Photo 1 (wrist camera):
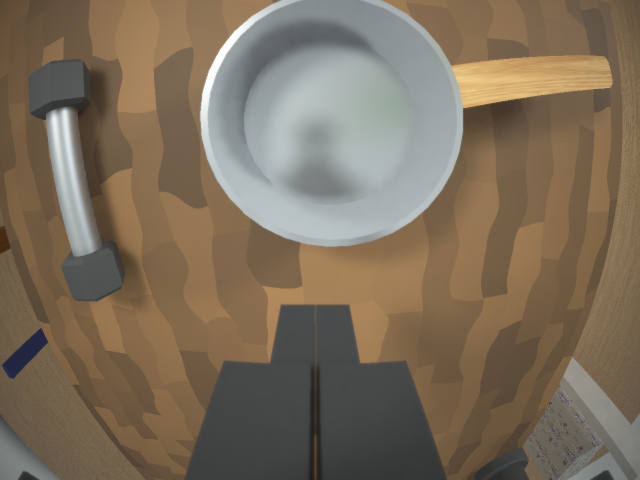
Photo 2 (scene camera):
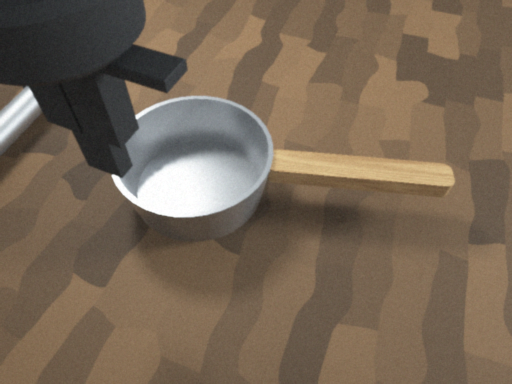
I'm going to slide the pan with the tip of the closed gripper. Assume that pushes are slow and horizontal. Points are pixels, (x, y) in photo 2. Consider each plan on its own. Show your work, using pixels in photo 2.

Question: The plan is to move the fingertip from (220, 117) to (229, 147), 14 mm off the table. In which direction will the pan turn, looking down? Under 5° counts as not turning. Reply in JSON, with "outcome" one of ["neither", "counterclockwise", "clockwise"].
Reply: Center of mass: (210, 174)
Looking along the push, its line passes 22 mm left of the center of mass.
Pushing on the left turns it clockwise.
Answer: {"outcome": "clockwise"}

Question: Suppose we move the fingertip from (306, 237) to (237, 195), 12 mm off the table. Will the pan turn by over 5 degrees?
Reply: Center of mass: (210, 174)
The line of the push goes through the center of mass.
That leaves almost no lever to turn it.
Answer: No
